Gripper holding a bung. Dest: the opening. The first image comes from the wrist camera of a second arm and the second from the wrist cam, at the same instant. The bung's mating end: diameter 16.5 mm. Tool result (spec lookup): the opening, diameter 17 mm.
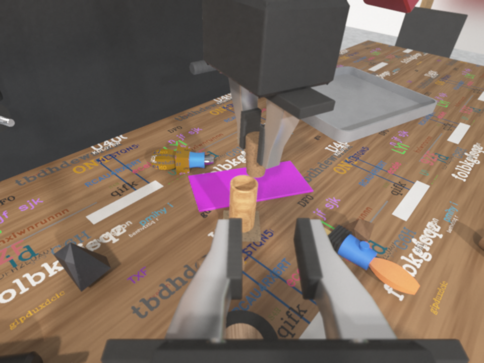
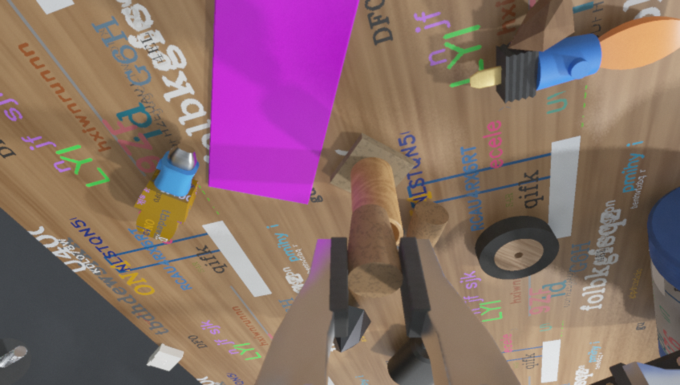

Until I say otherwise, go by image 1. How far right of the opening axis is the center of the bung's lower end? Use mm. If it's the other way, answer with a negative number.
7.5

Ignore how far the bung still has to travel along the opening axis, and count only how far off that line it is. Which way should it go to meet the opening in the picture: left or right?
Left

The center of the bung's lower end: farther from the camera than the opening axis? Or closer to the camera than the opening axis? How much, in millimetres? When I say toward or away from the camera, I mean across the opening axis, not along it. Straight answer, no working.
farther, 10.3 mm

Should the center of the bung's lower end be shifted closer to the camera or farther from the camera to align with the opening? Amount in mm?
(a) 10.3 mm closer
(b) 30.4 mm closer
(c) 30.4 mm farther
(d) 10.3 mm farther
a
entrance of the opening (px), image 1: [244, 183]
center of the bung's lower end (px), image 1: [255, 172]
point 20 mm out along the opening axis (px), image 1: [245, 159]
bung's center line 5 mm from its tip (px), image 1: [256, 166]
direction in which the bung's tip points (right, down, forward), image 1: [-0.05, 0.79, 0.61]
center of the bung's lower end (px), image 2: [369, 217]
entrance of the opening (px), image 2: [377, 235]
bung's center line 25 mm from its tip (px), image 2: [374, 271]
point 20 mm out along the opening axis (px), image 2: [382, 276]
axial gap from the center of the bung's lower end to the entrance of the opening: 2.8 mm
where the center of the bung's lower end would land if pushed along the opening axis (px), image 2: [369, 212]
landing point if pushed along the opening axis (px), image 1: [255, 175]
